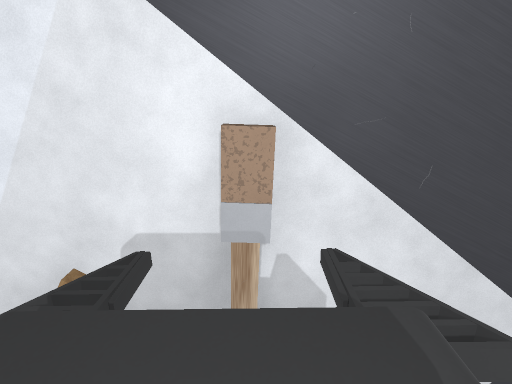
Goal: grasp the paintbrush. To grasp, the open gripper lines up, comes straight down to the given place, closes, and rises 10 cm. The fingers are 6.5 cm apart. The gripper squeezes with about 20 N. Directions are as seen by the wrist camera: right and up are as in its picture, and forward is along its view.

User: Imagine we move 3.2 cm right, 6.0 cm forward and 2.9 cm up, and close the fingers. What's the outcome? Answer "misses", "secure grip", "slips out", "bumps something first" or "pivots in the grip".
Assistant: bumps something first
